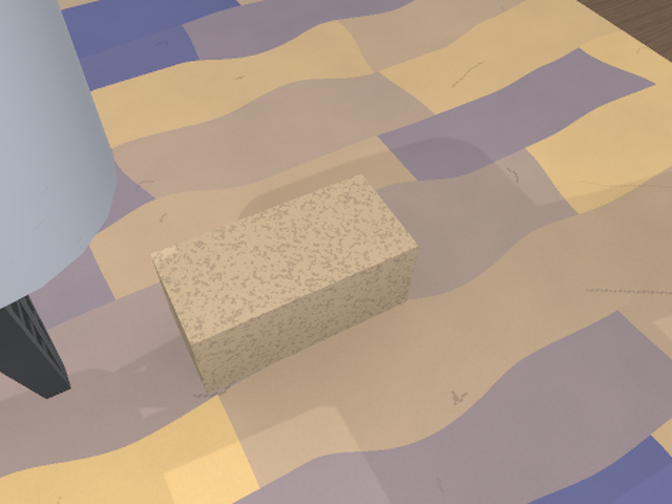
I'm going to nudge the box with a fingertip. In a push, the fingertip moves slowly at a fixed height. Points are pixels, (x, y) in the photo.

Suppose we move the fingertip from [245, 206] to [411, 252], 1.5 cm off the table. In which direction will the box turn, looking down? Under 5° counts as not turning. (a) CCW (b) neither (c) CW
c
